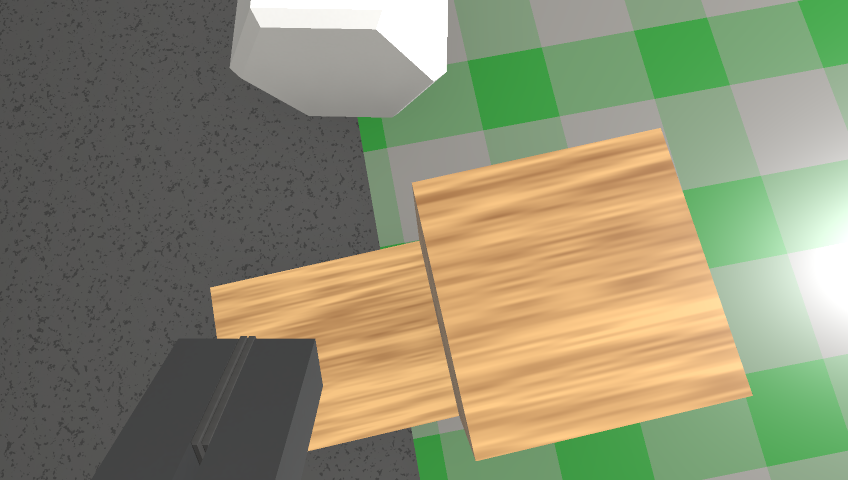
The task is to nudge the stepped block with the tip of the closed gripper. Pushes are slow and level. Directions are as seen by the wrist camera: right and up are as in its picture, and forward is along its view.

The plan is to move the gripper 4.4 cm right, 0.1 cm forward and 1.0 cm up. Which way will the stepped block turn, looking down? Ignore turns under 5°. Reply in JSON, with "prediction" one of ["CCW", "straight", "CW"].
{"prediction": "straight"}
